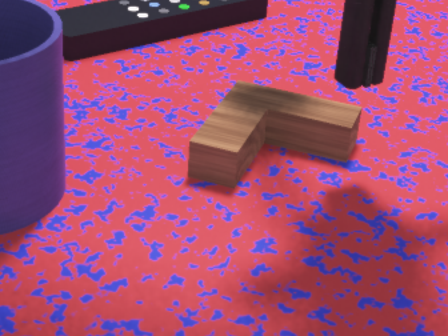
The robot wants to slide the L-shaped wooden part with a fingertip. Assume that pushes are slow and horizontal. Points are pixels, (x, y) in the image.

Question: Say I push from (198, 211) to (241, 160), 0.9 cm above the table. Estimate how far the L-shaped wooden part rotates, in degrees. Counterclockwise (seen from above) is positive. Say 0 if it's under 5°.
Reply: 0
